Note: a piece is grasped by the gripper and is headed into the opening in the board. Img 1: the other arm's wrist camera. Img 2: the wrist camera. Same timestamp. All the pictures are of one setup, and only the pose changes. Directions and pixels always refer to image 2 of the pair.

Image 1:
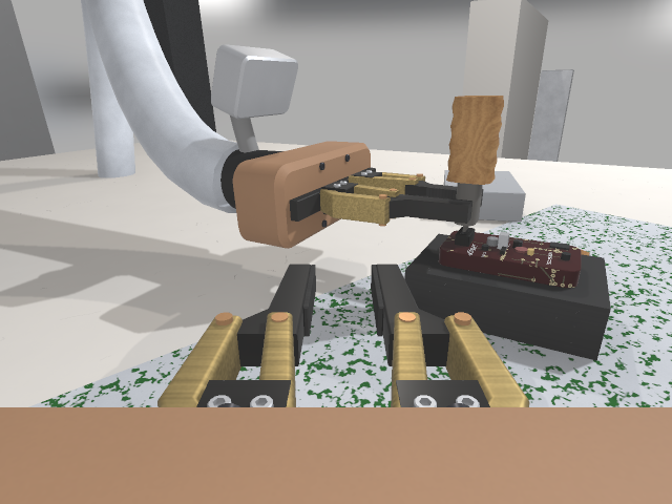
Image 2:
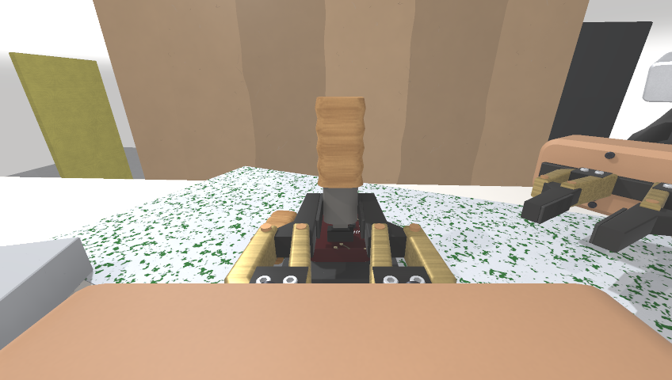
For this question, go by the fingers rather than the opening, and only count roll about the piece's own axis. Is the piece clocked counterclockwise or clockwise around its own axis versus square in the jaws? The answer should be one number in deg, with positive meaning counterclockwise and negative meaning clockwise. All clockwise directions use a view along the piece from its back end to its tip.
0
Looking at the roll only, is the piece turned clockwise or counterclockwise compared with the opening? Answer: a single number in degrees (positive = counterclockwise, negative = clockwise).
0
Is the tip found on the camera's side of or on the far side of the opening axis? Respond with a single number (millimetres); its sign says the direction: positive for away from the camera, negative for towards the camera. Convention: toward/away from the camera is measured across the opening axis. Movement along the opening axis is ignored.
0.0
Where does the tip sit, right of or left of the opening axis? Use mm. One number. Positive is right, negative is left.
0.0
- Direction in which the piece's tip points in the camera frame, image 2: [0.00, 0.93, 0.36]

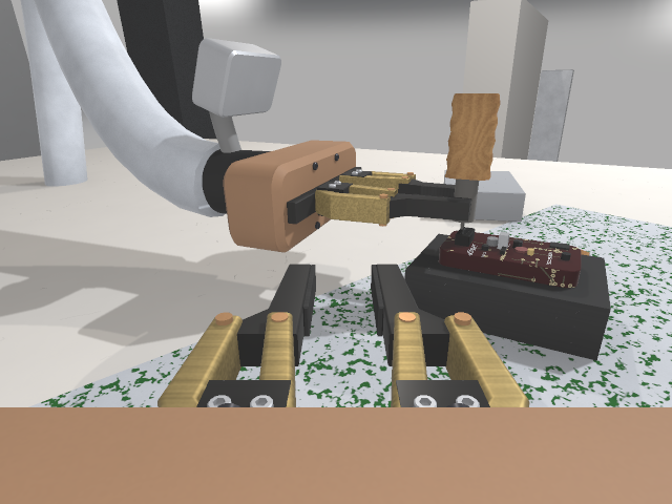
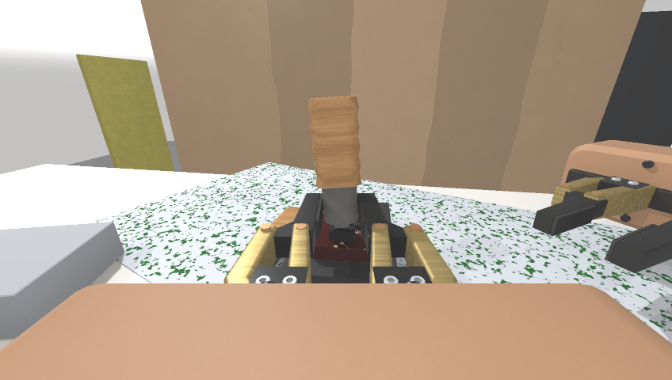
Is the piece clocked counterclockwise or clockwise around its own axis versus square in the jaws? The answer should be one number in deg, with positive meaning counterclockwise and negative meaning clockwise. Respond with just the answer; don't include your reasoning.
0
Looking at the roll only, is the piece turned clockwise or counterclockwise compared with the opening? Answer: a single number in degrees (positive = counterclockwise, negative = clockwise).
7
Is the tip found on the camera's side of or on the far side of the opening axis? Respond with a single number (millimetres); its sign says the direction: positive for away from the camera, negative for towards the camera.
-2.1
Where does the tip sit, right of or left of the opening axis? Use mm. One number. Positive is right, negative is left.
-0.2
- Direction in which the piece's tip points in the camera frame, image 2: [0.06, 0.93, 0.36]

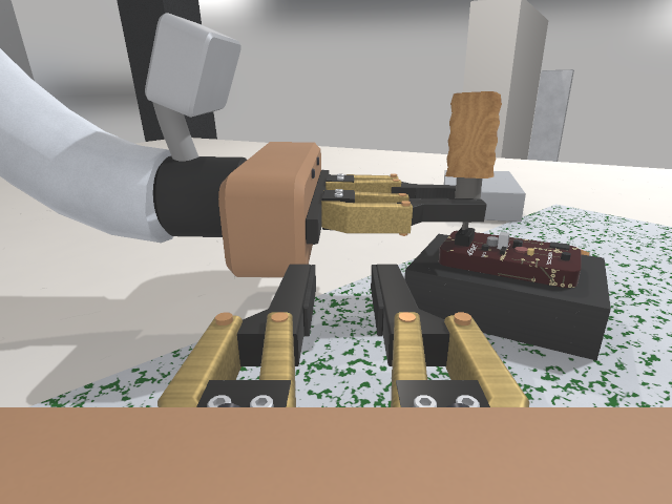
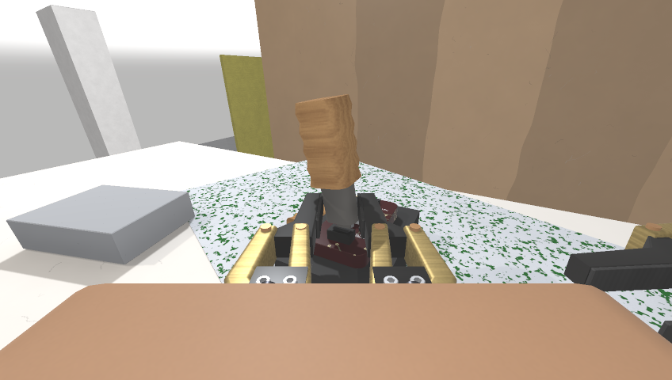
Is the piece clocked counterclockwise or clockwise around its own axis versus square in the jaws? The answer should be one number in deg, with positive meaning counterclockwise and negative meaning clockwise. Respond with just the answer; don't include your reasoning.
-30
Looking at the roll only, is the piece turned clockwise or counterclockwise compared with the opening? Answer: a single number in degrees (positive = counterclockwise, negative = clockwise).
-2
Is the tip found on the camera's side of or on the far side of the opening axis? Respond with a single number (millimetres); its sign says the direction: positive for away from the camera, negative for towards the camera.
-1.0
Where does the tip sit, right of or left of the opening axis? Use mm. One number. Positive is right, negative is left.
2.0
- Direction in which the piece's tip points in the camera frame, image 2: [0.15, 0.92, 0.37]
